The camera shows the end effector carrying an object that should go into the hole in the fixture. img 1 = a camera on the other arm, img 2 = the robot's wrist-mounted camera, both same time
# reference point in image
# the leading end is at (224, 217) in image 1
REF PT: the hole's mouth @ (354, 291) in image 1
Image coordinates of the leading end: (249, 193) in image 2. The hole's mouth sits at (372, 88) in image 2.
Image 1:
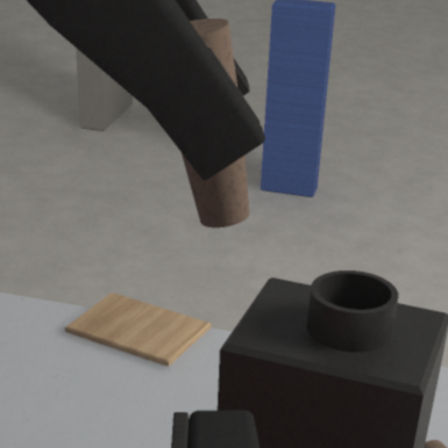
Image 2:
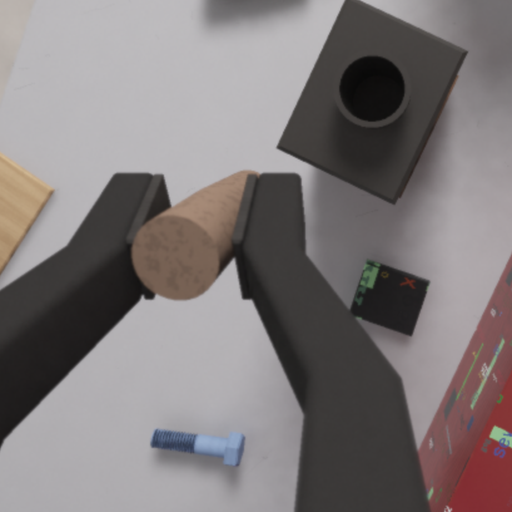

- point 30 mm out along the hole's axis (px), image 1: (372, 159)
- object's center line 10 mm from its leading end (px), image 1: (217, 177)
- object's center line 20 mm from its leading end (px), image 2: (220, 218)
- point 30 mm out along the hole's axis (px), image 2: (364, 74)
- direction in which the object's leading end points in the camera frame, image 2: [0.12, -0.22, 0.97]
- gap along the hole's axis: 3.6 mm
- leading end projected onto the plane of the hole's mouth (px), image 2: (252, 192)
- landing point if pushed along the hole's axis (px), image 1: (224, 231)
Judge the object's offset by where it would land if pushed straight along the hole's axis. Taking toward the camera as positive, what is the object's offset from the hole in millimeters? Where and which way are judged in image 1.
-24.4 mm
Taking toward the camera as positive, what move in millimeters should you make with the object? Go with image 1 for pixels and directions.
24.4 mm
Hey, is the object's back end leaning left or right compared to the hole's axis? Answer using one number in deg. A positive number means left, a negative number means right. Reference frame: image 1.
+11.9
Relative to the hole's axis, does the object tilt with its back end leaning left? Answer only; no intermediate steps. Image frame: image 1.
yes
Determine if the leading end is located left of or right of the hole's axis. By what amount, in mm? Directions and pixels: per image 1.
30.6 mm left
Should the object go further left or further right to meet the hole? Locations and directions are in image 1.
right
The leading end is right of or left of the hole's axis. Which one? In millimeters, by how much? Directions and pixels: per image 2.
29.7 mm left
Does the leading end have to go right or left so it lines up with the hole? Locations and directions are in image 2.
right
